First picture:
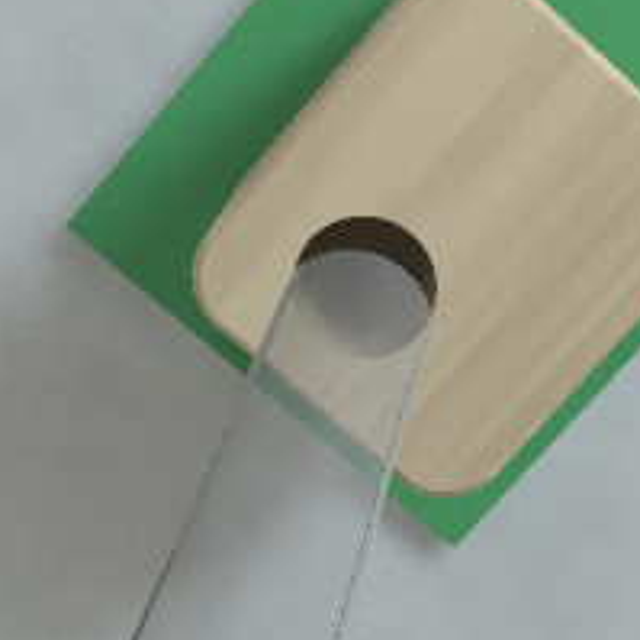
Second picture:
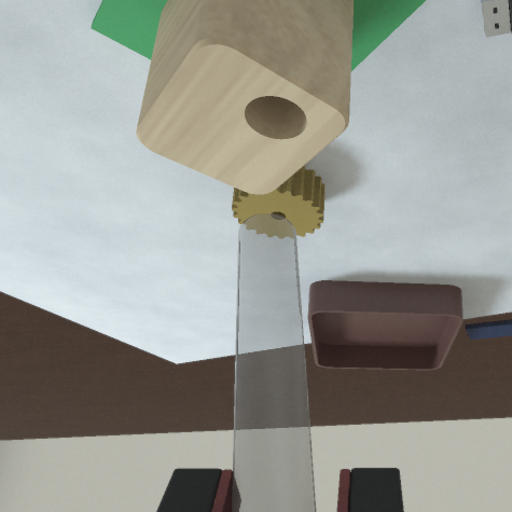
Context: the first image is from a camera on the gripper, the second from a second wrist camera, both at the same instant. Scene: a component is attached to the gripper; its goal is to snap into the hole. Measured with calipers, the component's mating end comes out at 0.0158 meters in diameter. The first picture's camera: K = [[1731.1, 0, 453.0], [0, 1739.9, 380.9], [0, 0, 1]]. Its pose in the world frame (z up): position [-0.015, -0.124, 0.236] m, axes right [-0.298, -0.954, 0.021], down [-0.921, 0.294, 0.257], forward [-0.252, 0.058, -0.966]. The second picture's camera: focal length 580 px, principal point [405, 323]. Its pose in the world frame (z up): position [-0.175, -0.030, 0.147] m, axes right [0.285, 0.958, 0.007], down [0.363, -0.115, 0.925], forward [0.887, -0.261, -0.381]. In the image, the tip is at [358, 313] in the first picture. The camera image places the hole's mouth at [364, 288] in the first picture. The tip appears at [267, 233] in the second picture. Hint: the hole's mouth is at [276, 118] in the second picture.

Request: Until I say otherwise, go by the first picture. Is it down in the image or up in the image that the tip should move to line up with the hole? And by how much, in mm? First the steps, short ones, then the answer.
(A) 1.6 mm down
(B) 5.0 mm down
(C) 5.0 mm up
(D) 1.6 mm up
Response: Tip at [358, 313], hole at [364, 288]
Gap along the axis ≈ 36.1 mm
Pushed straight in, it lands at [367, 248]
Its miss has a component of 39.9 px up in the image
Scale that way ≈ 7.98 px/mm
Offset = 39.9 / 7.98 = 5.0 mm
Answer: B

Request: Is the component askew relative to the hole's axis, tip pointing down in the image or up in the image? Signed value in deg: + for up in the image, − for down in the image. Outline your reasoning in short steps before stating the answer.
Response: Tip at [358, 313]
30 mm back along its center line: [296, 482]
If it were straight, that would be at [346, 389]
The difference has a component of 98.3 px down in the image
At about 10.98 px/mm, that's 98.3 / 10.98 = 9.0 mm
Its rear end leans asin(9.0 / 30) = 17° that way, so its tip points up in the image
Answer: 17

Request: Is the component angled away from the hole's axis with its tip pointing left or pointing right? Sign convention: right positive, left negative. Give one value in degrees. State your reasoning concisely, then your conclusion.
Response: Tip at [358, 313]
30 mm back along its center line: [296, 482]
If it were straight, that would be at [346, 389]
The difference has a component of 53.2 px left
At about 11.42 px/mm, that's 53.2 / 11.42 = 4.7 mm
Its rear end leans asin(4.7 / 30) = 9° that way, so its tip points right
Answer: 9
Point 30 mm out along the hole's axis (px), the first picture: [356, 346]
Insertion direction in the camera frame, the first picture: [-0.02, -0.26, 0.97]
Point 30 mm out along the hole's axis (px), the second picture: [267, 204]
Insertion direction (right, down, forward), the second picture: [-0.01, -0.92, 0.38]
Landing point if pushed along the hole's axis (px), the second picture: [277, 130]
